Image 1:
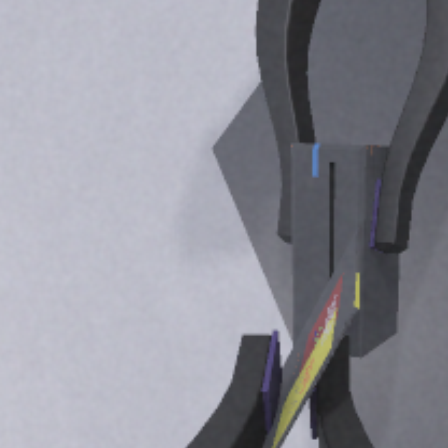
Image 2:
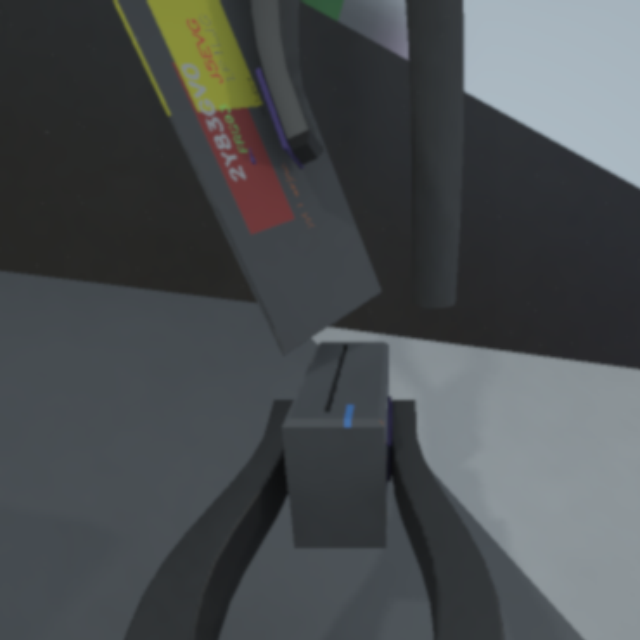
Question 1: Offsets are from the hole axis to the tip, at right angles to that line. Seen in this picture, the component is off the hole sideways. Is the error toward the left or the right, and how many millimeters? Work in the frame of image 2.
Toward the right, 0.9 mm
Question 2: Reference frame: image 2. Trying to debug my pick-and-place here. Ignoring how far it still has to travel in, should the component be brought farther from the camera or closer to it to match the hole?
Closer
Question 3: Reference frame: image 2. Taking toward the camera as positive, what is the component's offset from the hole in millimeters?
-13.7 mm
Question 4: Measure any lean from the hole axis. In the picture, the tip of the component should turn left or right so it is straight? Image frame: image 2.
left
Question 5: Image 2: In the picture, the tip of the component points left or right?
right
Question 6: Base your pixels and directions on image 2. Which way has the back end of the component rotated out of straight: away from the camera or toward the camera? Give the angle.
Away from the camera, 6°
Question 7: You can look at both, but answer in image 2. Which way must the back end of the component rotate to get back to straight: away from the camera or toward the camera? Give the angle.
Toward the camera, 6°
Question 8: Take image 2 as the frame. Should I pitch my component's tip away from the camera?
Yes.
